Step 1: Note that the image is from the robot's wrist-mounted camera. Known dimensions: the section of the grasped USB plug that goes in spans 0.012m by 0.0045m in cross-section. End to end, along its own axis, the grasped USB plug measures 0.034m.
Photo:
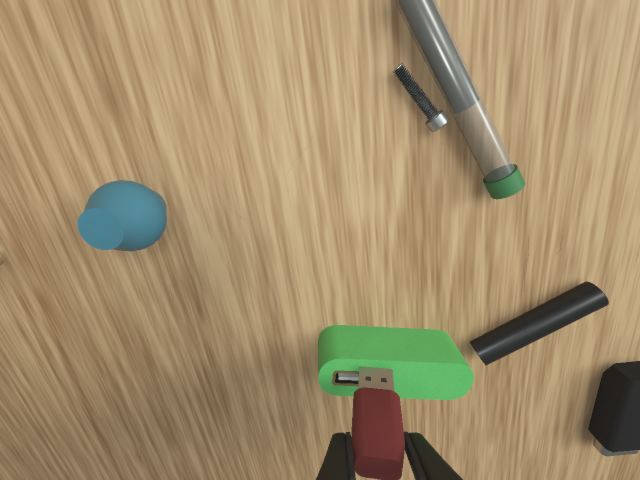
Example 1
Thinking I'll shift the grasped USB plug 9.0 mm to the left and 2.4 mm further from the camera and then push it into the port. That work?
Not yet. Swing the grasped USB plug's rear end 9 deg to the right, pivoting on its tip. Twist it 5 deg clockwise, as seen from its rear end. Then make that move, and guide it straight in.
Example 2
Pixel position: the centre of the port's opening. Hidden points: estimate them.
[351, 378]
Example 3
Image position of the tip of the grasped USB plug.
[375, 371]
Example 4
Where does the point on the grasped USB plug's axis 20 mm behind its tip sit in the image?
[376, 421]
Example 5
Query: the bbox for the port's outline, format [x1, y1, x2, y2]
[334, 372, 369, 384]
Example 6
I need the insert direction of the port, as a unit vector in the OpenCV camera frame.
[-0.01, -0.35, 0.94]
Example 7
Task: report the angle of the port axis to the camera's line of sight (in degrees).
45
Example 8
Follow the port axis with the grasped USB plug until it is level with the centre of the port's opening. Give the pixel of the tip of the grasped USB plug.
[374, 369]
